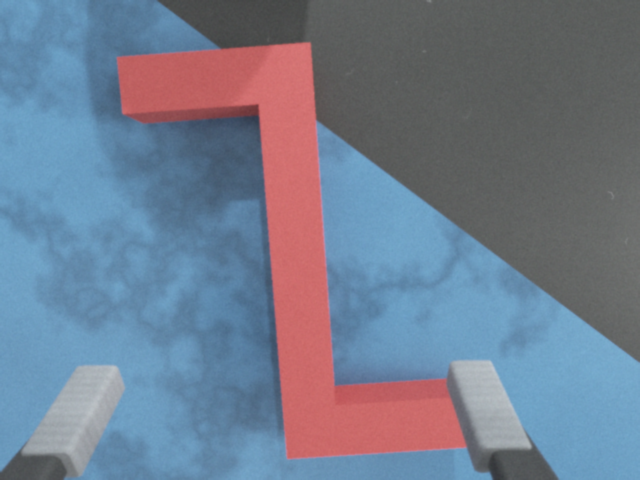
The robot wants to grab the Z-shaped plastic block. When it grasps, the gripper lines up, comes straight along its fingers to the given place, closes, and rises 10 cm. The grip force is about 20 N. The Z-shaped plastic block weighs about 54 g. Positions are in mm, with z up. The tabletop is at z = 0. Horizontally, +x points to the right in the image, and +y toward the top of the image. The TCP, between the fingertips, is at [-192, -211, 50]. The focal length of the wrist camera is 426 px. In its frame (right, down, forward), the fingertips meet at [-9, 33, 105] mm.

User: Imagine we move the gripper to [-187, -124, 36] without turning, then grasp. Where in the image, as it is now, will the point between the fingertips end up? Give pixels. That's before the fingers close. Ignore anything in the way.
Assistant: [304, 37]

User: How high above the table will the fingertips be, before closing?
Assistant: 36 mm

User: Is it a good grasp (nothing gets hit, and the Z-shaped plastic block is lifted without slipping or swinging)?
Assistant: No
